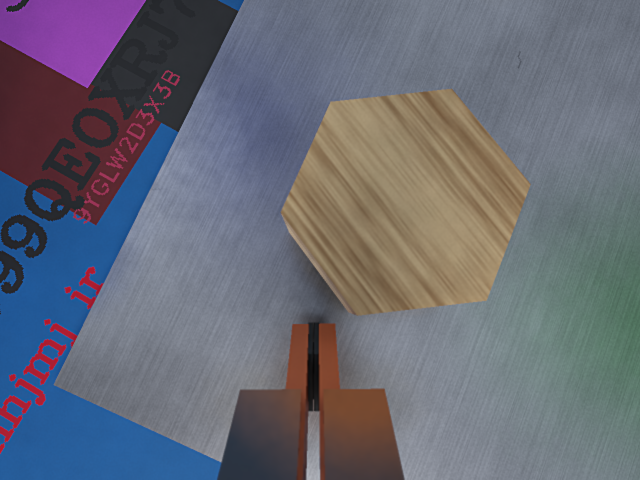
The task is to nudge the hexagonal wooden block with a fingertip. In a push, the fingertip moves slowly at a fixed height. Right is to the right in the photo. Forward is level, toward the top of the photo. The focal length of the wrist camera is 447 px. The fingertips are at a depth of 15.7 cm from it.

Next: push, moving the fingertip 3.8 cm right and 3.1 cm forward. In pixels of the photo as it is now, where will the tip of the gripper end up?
[419, 260]

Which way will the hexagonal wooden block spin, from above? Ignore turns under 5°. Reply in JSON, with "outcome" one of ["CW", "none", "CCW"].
{"outcome": "CCW"}
